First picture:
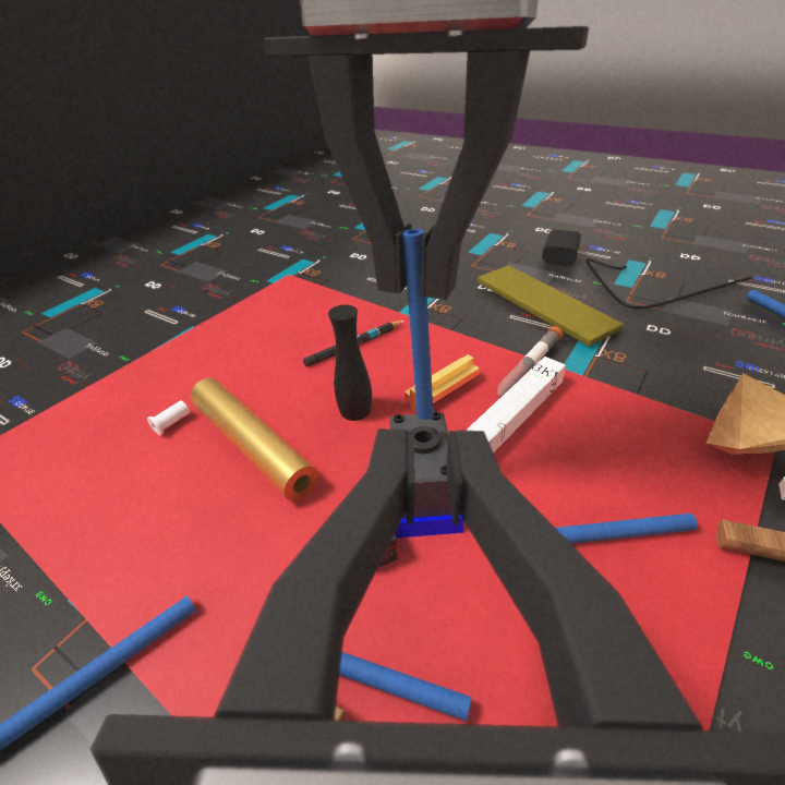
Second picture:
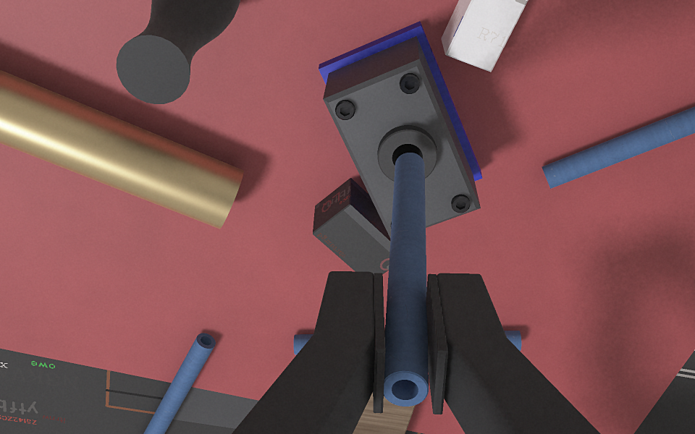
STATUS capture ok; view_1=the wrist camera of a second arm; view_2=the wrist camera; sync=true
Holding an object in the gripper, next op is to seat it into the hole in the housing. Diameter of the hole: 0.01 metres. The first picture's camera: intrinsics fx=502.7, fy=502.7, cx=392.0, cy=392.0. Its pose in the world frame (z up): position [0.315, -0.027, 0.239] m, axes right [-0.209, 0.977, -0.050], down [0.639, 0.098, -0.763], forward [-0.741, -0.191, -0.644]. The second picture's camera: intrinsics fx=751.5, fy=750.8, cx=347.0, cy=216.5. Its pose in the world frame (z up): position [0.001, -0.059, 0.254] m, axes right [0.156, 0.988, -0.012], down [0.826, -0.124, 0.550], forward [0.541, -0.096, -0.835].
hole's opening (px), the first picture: (423, 436)
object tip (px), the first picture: (425, 414)
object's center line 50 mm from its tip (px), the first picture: (419, 333)
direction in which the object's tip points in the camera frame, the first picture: [0.09, 0.82, 0.57]
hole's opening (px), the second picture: (407, 157)
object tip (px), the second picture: (409, 165)
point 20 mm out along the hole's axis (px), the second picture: (408, 185)
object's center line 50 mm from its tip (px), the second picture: (407, 252)
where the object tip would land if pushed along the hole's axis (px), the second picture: (408, 148)
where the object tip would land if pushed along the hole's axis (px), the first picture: (425, 433)
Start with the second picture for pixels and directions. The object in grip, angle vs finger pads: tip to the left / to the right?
right
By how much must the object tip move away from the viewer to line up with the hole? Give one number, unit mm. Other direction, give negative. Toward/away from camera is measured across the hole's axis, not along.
+3
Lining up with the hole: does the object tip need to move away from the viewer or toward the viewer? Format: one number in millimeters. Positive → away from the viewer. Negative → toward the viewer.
+3
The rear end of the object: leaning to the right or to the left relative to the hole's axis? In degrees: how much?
left, 2 degrees
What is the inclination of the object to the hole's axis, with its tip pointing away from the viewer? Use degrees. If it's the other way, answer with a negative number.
0
